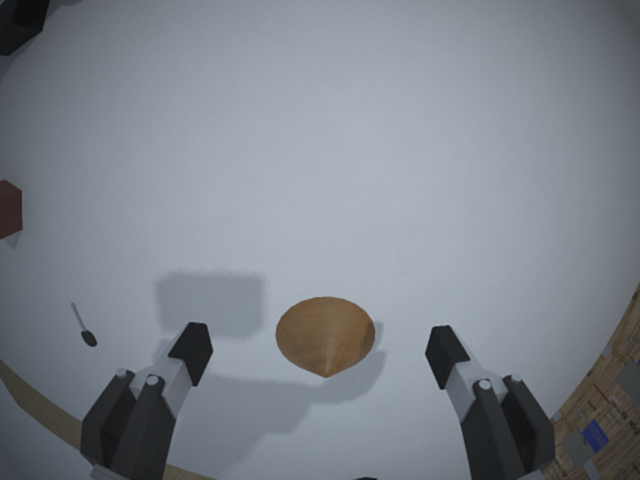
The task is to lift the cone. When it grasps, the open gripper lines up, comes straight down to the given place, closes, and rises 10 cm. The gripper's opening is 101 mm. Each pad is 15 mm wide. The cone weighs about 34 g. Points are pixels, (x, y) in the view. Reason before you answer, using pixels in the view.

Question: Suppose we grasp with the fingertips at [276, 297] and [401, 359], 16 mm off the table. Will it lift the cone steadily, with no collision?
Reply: Way in: clear.
The fingers overlap it by 7 mm from their tips.
They meet a corner or a slope.
That's too steep for friction to hold.
Answer: No.
